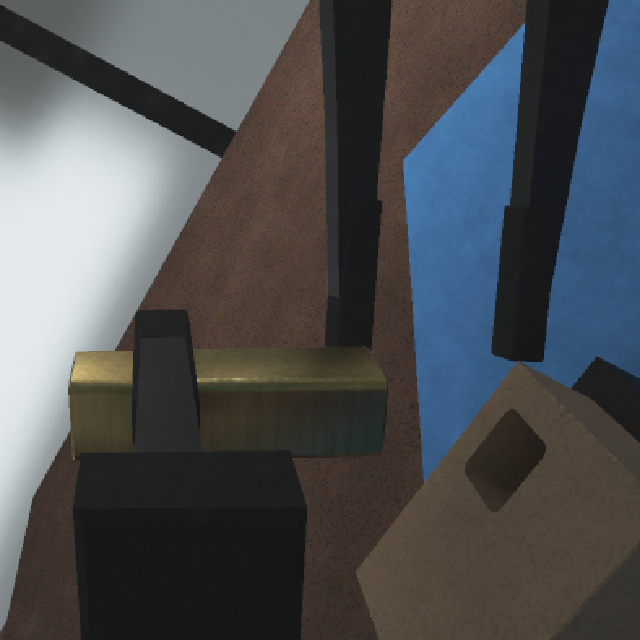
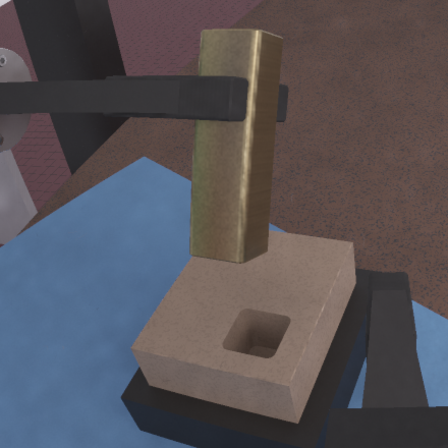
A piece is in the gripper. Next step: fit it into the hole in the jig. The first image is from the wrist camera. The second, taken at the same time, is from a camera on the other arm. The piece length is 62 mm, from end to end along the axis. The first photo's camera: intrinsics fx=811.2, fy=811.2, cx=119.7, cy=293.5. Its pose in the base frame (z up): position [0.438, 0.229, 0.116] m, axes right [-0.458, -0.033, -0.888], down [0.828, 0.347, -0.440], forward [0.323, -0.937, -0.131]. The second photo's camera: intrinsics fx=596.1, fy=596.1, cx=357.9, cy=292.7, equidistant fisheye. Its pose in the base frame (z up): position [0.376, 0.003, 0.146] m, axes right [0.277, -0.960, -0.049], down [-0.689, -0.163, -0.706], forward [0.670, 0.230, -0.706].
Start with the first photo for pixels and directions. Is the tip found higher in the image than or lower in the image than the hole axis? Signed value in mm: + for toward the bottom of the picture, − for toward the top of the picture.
0.9
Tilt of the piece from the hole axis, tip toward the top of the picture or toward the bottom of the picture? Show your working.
Tip at (374, 400)
50 mm back along its center line: (131, 403)
If it were straight, that would be at (160, 293)
The difference has a component of 114.5 px toward the bottom of the picture
At about 4.92 px/mm, that's 114.5 / 4.92 = 23.3 mm
Its tail end leans asin(23.3 / 50) = 28° that way, so its tip points toward the top of the picture
Final answer: Up
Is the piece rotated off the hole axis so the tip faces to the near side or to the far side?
Near side
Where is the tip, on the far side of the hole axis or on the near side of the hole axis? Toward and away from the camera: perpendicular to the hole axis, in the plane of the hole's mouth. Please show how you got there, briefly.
The first photo: tip at (374, 400), hole at (502, 459)
The second photo: tip at (229, 253), hole at (256, 332)
Let g be the gap along the axis, d the offset away from the first photo's camera, and s the offset downward in the first photo
s ≈ 0.9 mm
In the first photo it looks 25.9 mm out along the axis: 0.82 g + 0.57 d = 25.9
In the second photo it looks -2.1 mm across the axis (right is positive): 0.96 d + 0.28 s = -2.1
Solving: g = 33.3 mm, d = -2.5 mm
Final answer: Near side
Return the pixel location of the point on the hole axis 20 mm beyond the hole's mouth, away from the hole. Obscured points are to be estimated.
(424, 420)
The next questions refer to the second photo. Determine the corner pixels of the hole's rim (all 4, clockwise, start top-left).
(242, 307), (293, 317), (272, 359), (219, 348)
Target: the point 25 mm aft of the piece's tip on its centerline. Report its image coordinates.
(233, 166)
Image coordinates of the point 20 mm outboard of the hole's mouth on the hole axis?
(245, 288)
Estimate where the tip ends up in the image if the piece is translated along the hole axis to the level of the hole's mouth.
(249, 330)
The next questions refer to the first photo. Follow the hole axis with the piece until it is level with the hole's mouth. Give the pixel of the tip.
(507, 466)
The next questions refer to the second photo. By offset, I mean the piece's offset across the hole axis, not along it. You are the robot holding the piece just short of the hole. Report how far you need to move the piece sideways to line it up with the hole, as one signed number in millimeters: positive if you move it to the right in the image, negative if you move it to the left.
+2.1 mm
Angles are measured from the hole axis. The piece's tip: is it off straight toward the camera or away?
Toward, by 25°.
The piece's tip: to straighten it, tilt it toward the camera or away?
Away, by 25°.
